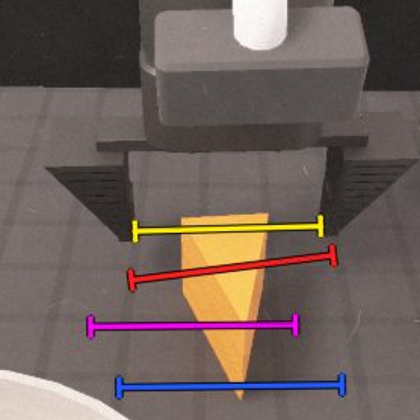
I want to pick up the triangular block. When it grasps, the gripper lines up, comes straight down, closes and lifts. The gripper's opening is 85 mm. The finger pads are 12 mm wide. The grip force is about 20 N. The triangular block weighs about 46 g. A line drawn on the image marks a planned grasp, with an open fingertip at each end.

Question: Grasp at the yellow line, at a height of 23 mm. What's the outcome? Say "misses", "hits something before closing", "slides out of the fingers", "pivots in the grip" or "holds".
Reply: misses
